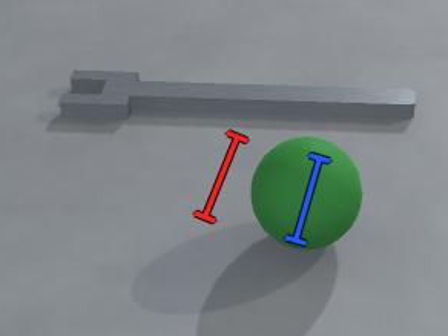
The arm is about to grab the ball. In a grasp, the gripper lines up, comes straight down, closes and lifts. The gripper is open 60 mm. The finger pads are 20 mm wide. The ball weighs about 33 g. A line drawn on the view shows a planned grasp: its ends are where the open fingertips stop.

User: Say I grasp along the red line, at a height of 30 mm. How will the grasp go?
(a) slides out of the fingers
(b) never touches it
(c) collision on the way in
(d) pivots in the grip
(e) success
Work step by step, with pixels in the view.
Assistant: Open fingertips: [204, 217] and [237, 136]
Way in: clear.
Between the pads: nothing. They close 3 mm to the side of it.
Answer: b
